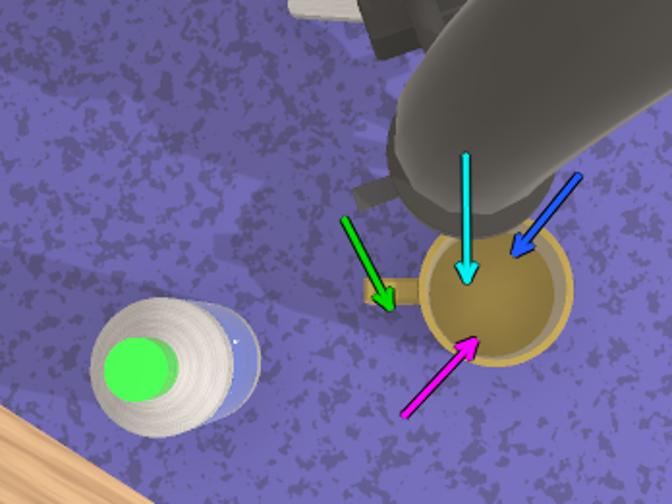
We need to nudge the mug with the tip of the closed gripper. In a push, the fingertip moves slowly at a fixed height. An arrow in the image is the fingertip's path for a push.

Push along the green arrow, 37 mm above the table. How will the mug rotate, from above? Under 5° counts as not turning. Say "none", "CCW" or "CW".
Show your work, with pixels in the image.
The push goes from (344, 219) to (389, 307).
In the image, it goes mostly down.
The center of mass is at (481, 291).
The push's line passes left of the center of mass.
Pushing down, left of the center of mass, turns it counterclockwise.
Answer: CCW
